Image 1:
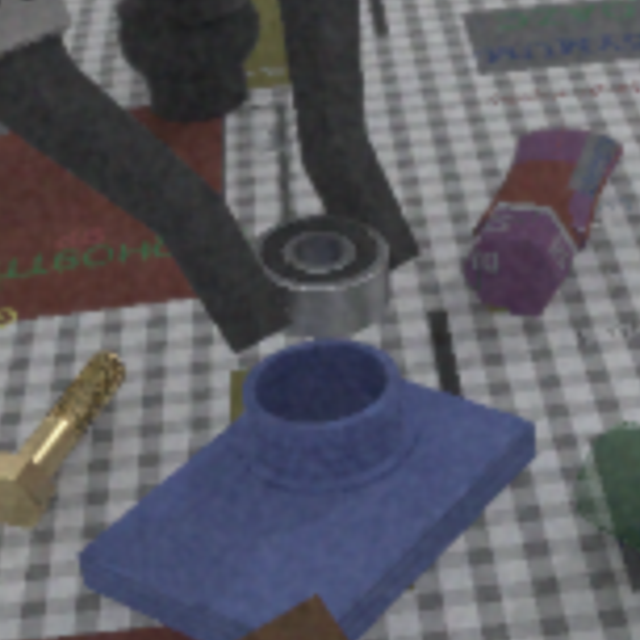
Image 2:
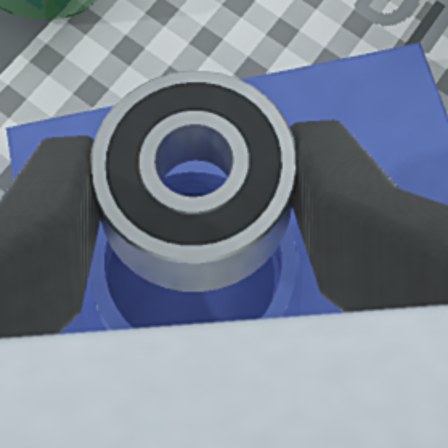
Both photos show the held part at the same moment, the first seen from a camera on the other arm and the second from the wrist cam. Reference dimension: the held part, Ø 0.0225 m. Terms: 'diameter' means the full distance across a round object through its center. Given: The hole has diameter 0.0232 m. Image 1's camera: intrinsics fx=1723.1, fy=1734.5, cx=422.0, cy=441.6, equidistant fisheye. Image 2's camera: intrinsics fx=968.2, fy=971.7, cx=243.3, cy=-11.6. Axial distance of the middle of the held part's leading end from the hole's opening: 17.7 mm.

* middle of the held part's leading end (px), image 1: (320, 299)
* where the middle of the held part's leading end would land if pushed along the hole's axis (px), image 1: (331, 388)
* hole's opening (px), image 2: (193, 257)
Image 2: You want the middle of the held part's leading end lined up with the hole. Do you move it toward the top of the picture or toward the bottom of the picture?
down
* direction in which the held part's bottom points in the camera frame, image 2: [-0.02, 0.57, 0.82]
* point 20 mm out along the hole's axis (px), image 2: (198, 212)
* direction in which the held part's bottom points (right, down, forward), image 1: [-0.02, 0.78, 0.62]
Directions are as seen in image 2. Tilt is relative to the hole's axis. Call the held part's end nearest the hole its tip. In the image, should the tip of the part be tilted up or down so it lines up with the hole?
up
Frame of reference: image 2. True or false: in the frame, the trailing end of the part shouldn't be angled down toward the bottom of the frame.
False
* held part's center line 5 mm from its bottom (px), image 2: (194, 177)
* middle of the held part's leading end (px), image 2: (195, 194)
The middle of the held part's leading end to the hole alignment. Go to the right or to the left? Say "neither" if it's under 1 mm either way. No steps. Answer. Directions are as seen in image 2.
neither
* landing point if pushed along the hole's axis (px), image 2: (192, 236)
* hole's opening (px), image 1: (320, 382)
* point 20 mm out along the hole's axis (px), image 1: (307, 282)
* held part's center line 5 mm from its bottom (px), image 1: (319, 273)
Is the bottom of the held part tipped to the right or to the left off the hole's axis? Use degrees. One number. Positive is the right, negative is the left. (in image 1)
-5
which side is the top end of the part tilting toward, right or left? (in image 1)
right
